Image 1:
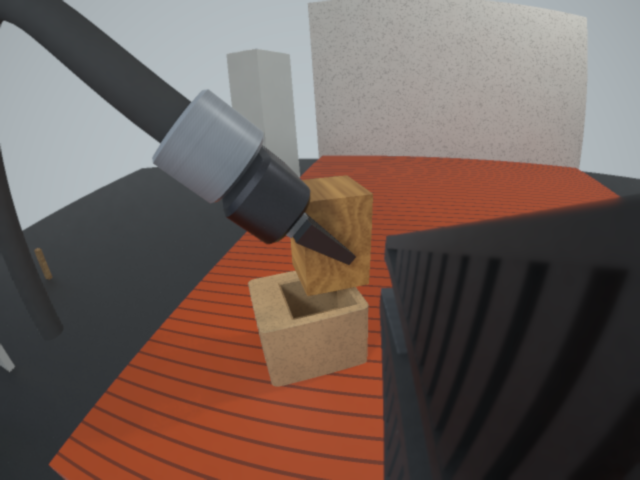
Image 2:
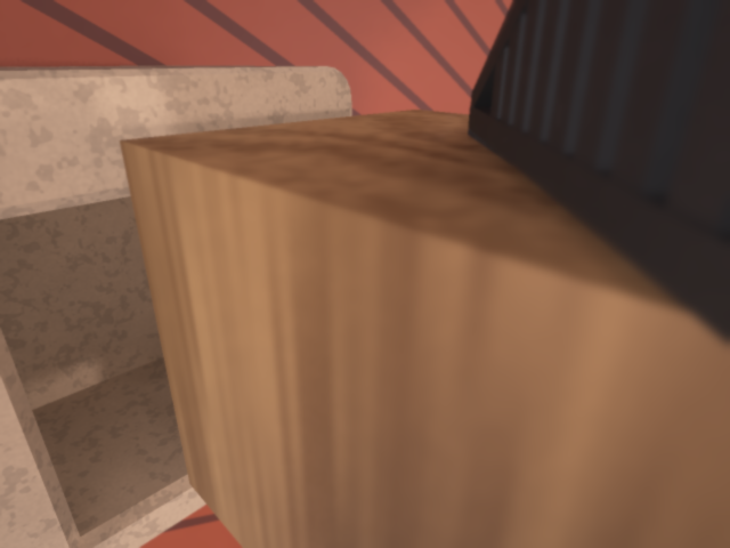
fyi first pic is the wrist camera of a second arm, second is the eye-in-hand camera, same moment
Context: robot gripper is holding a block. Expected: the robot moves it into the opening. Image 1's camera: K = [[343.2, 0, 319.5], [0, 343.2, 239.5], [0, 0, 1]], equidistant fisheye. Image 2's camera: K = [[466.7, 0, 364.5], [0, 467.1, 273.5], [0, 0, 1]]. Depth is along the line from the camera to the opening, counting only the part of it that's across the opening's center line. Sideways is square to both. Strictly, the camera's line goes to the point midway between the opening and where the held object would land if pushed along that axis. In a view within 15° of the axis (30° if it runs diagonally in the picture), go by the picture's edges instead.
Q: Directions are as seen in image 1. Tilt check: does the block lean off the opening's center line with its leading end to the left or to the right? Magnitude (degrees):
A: Left, 2 degrees
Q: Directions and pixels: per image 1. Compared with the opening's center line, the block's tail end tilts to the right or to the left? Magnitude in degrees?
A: Right, 2 degrees
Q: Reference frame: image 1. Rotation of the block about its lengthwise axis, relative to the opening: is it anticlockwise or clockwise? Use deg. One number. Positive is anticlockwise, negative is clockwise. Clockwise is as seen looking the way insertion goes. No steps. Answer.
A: 0
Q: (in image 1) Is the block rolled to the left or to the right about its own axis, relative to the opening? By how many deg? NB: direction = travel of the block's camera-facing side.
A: 0 degrees
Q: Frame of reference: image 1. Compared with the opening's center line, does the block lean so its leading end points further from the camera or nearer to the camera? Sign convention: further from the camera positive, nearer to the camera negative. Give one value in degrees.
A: 0
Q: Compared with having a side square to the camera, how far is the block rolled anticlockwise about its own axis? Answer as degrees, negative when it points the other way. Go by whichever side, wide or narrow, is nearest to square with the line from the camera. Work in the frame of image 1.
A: 18
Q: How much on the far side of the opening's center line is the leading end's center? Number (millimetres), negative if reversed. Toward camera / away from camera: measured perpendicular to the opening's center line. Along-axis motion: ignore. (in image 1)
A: 14.7
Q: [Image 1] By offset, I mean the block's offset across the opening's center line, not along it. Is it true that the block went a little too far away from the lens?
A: Yes
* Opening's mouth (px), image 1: (316, 292)
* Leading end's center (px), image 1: (328, 273)
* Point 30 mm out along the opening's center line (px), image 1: (314, 265)
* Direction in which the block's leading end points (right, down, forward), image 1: [0.03, 0.90, 0.44]
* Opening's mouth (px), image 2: (213, 340)
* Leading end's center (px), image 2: (311, 281)
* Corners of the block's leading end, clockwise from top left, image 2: (118, 140), (415, 109), (402, 349), (189, 483)
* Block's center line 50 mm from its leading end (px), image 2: (573, 407)
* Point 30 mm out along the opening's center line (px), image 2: (308, 418)
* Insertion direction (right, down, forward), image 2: [-0.69, -0.30, 0.66]
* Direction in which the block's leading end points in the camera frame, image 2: [-0.72, -0.30, 0.63]
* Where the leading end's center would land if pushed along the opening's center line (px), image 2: (279, 265)
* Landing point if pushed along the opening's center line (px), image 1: (329, 283)
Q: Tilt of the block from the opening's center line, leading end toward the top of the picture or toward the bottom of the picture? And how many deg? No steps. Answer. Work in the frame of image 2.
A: Down, 1 degree
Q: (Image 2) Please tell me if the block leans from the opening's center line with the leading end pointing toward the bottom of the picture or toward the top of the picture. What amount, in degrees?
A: Down, 1 degree
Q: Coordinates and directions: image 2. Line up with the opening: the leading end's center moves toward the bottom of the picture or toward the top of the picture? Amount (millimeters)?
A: Down, 19.2 mm
